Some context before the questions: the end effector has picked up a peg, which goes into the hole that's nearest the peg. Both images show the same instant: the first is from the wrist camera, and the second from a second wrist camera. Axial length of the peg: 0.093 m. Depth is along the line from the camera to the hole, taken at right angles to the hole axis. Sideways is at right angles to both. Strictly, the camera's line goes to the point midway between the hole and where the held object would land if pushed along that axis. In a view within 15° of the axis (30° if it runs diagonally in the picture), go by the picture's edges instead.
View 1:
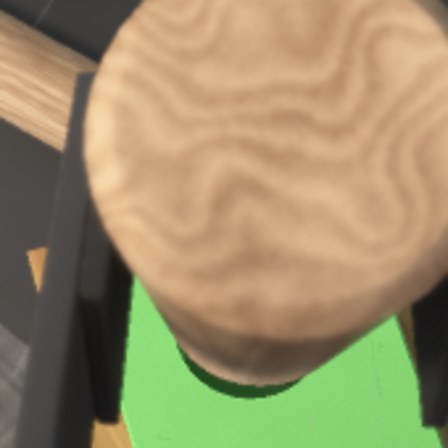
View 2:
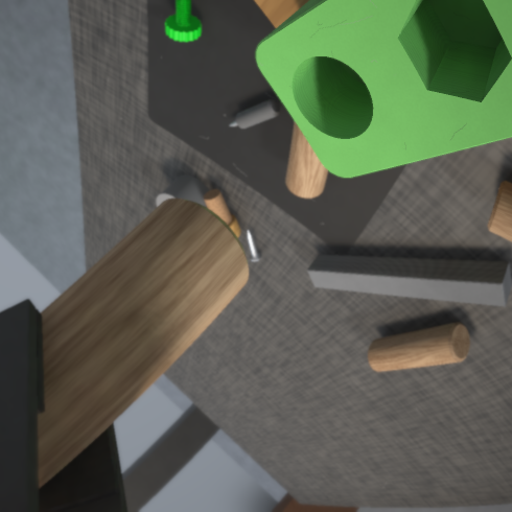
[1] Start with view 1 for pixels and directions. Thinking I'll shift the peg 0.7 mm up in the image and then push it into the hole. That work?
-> Yes. It's already straight, so go ahead.
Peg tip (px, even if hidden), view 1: (261, 288)
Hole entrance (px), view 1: (251, 324)
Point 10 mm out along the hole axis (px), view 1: (251, 320)
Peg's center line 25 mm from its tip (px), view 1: (266, 264)
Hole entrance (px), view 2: (331, 98)
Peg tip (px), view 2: (206, 240)
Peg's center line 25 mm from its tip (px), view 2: (135, 312)
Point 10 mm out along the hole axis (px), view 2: (318, 114)
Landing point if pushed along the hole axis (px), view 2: (332, 97)
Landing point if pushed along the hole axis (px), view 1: (253, 328)
